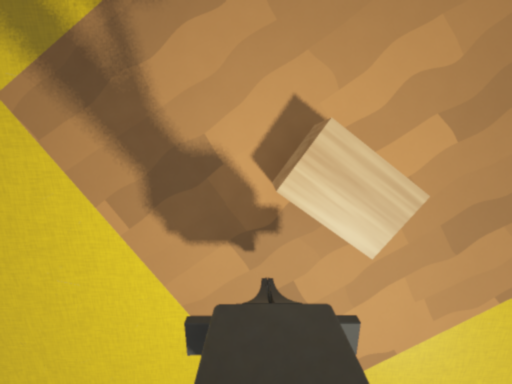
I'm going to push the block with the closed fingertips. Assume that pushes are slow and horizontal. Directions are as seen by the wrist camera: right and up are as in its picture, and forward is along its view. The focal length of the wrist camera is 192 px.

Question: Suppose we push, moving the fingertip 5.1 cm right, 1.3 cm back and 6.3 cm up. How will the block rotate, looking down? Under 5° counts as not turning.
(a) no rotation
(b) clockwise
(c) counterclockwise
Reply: a
